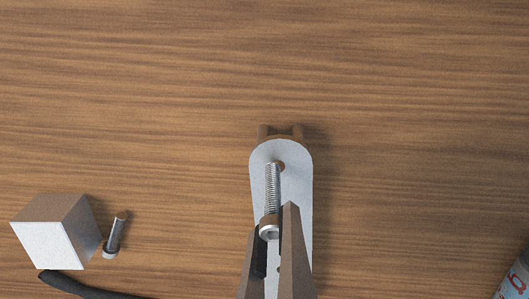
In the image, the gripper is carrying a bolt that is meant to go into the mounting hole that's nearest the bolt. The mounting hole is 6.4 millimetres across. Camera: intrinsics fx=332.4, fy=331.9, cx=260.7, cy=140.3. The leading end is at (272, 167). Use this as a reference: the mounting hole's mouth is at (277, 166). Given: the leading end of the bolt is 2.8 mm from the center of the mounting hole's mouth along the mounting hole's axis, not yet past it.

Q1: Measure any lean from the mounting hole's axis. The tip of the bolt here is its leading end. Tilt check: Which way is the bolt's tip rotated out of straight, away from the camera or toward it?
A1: The tip is rotated 9° toward the camera.
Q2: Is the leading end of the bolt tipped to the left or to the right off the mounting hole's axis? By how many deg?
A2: Left, 2°
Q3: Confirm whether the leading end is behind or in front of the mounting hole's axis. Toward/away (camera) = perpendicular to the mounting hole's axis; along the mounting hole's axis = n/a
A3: In front
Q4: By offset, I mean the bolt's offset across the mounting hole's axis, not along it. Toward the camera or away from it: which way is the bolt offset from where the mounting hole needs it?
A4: Toward
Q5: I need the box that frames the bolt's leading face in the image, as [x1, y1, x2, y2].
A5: [265, 161, 279, 172]
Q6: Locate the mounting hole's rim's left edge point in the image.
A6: (269, 166)
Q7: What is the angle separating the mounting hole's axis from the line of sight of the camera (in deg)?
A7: 35°
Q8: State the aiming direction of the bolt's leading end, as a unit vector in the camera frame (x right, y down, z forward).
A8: [0.02, -0.63, 0.78]
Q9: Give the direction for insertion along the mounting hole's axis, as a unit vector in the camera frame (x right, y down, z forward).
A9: [0.06, -0.51, 0.86]
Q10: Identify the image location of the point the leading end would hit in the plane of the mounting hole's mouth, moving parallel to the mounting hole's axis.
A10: (272, 163)
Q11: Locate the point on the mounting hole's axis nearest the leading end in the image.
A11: (277, 170)
